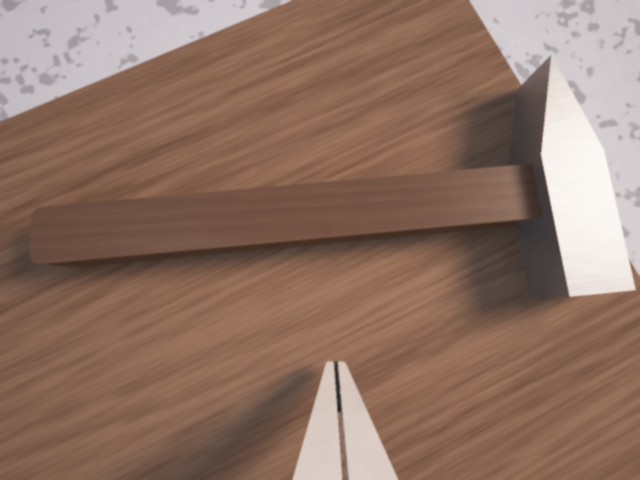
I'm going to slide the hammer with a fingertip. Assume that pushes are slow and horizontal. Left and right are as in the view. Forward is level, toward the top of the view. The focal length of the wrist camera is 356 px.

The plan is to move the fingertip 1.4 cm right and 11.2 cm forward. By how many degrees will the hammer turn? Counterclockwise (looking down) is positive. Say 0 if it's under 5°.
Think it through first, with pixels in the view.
The push goes from (335, 364) to (362, 119).
In the view, it goes mostly up.
The center of mass is at (526, 201). Projected to the push's height, it's at (521, 204).
The push's line passes left of the center of mass.
Pushing up, left of the center of mass, turns it clockwise.
Answer: -35

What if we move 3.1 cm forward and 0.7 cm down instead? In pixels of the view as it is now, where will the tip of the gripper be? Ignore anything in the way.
(334, 291)

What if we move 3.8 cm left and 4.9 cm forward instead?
(249, 251)

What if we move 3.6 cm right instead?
(419, 364)

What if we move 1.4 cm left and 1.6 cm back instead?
(302, 405)

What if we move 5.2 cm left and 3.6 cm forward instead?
(218, 280)
